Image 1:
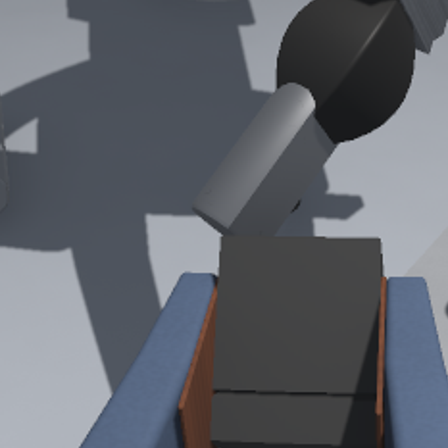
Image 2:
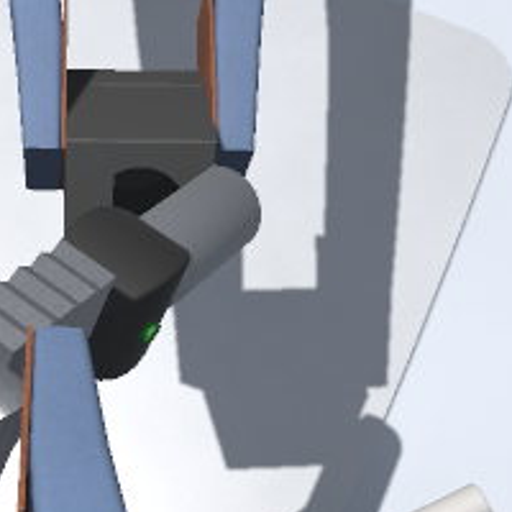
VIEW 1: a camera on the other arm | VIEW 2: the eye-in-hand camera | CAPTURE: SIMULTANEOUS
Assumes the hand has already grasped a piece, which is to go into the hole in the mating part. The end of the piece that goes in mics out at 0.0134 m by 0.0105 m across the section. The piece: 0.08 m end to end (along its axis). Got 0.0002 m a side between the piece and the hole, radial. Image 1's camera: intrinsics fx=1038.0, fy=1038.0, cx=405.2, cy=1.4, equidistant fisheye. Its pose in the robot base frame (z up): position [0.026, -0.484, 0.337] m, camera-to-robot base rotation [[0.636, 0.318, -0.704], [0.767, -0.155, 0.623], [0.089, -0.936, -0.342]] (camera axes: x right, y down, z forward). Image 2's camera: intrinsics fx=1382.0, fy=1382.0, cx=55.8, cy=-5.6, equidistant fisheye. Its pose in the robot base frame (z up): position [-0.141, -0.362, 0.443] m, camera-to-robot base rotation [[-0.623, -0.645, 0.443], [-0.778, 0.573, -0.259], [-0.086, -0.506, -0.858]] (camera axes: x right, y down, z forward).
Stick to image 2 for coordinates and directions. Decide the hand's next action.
Swing the piece's rear end 31.6° right and 9.0° farther from the camera, pivoting on its tip. Twist it 19.6° counterclockwise, as seen from its rear end. Shift the piece 12.4 mm left. Then push it straight in.
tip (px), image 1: [225, 232]
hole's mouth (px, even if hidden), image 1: [307, 255]
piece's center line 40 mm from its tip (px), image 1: [371, 29]
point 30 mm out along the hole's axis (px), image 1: [314, 74]
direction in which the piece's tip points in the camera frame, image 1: [-0.54, 0.76, -0.37]
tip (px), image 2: [222, 206]
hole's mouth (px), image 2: [139, 208]
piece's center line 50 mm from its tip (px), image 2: [34, 346]
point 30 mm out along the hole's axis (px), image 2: [149, 310]
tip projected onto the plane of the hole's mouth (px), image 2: [220, 198]
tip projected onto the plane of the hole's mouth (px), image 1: [224, 250]
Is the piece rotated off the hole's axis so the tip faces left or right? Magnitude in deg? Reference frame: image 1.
left, 32.0°
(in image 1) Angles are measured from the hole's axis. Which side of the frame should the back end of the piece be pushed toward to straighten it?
Left
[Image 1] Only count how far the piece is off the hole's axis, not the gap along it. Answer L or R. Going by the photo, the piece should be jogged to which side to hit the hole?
R
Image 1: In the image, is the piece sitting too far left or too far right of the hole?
Left
